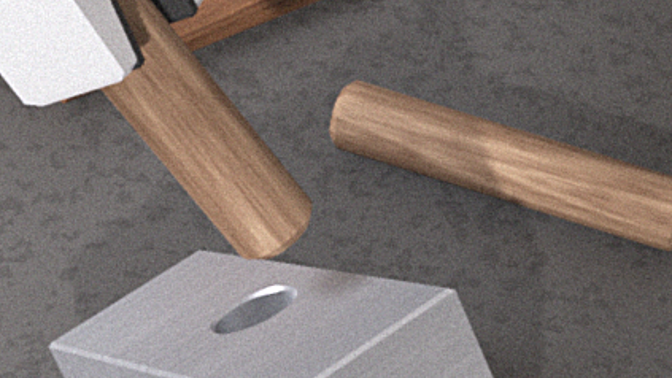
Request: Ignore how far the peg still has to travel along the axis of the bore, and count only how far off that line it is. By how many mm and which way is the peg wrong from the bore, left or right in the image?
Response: 8.1 mm right
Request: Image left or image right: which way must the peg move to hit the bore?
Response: Image left
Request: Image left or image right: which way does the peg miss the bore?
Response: Image right
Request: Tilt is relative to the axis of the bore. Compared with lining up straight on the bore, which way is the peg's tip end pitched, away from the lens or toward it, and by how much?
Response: Away from the lens, 5.3°
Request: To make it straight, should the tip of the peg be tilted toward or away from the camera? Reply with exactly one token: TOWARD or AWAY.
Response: TOWARD
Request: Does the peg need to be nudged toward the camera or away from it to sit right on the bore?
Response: Away from it
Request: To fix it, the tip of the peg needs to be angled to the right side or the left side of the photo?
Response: It needs to be angled to the left side.
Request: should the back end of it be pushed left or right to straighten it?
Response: right
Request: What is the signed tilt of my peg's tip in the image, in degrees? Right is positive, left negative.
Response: 13.8°
